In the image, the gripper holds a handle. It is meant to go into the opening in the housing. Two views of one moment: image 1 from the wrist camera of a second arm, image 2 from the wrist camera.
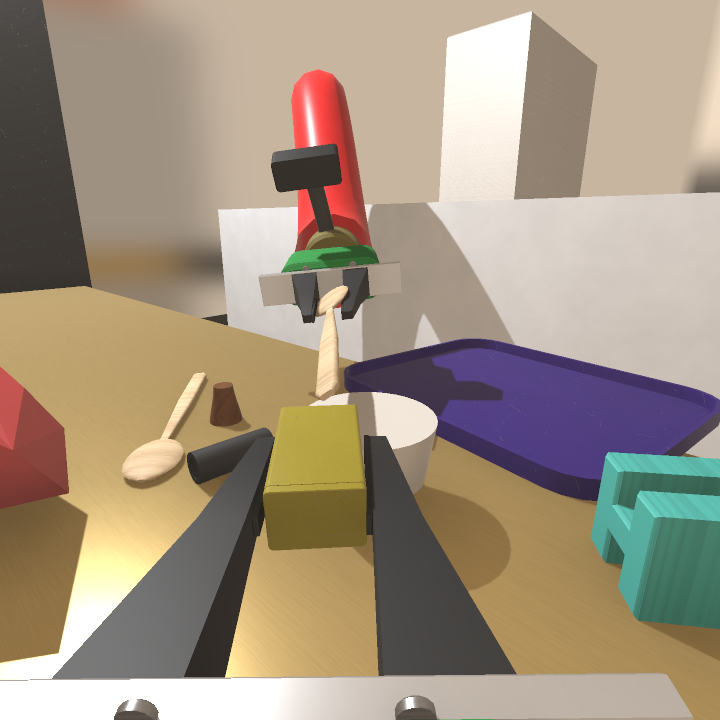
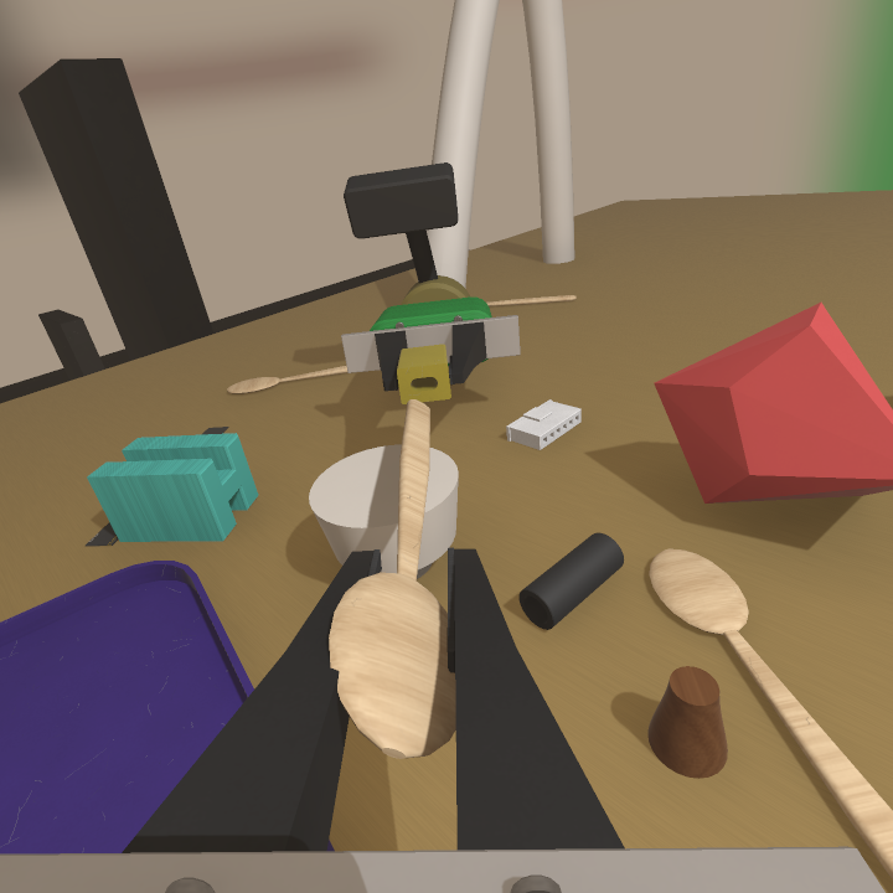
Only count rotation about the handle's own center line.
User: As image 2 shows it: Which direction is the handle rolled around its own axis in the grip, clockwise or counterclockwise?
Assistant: Clockwise

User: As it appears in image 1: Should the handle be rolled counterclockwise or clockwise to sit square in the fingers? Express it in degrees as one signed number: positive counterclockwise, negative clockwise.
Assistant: -31

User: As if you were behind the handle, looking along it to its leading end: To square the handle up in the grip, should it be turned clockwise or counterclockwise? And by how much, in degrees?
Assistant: Counterclockwise, 31°
